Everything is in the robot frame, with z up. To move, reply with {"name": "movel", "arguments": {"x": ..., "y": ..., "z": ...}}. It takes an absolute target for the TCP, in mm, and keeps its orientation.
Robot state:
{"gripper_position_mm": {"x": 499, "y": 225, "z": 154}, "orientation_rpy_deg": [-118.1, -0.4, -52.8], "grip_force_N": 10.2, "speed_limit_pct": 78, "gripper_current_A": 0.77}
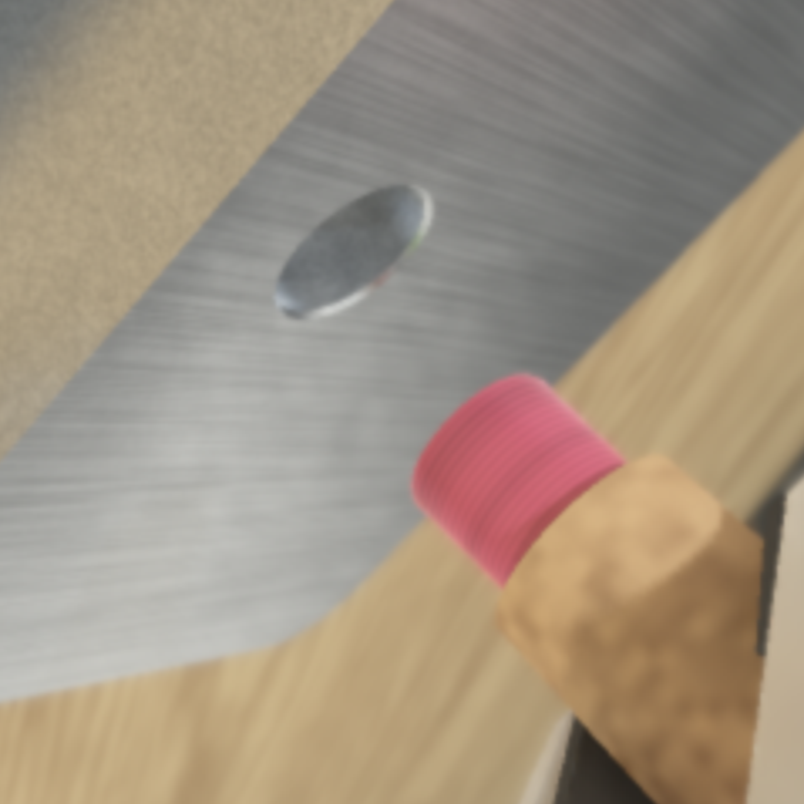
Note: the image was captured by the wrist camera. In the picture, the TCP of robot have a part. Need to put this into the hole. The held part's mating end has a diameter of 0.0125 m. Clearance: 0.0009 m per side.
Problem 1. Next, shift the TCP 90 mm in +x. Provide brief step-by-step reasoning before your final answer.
Now at {"x": 499, "y": 225, "z": 154}
Move by {"x": 90, "y": 0, "z": 0}
x: 499 + 90 = 589
y: 225 + 0 = 225
z: 154 + 0 = 154
So: {"name": "movel", "arguments": {"x": 589, "y": 225, "z": 154}}
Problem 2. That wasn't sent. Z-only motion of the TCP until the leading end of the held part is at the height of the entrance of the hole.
{"name": "movel", "arguments": {"x": 499, "y": 225, "z": 131}}
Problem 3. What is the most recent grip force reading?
10.2 N
